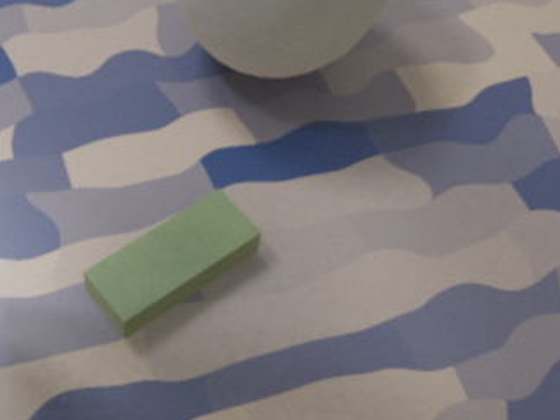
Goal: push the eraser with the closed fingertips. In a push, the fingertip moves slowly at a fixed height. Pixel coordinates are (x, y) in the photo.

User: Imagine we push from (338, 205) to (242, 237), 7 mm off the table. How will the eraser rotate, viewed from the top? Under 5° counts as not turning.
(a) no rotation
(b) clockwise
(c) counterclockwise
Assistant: a
